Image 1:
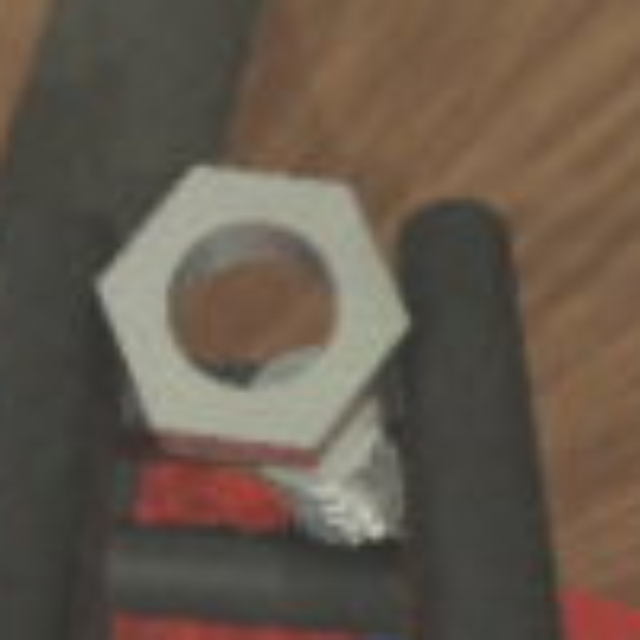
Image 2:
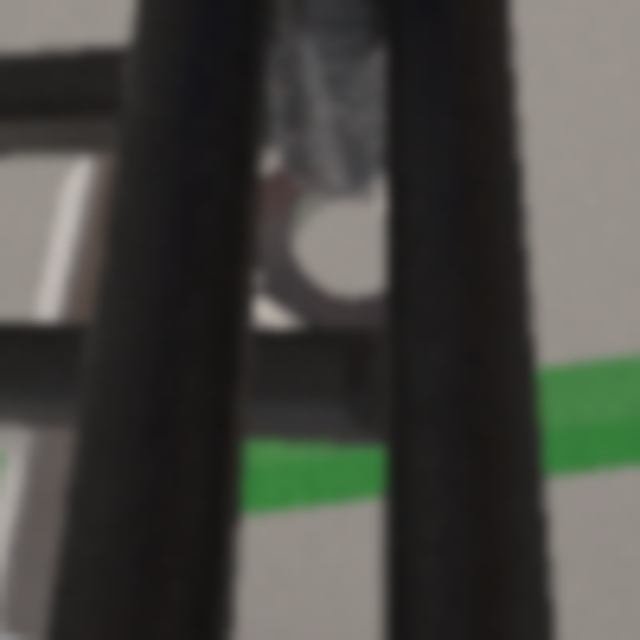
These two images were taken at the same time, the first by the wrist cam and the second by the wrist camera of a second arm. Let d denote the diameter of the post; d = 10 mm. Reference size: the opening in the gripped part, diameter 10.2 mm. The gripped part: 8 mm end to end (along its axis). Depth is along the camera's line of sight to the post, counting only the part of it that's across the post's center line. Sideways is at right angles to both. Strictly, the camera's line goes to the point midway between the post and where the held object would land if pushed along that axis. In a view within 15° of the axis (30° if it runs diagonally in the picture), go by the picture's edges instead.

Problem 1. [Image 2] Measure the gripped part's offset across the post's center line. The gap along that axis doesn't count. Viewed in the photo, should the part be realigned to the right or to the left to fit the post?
Left

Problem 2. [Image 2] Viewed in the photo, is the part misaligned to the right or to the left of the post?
Right

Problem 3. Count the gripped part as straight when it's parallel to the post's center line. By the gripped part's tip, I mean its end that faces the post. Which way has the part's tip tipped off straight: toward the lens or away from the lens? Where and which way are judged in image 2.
Toward the lens, by 8°.

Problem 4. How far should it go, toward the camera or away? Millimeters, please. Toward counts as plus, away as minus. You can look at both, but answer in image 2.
-2 mm

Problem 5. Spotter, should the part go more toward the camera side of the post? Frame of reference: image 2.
No
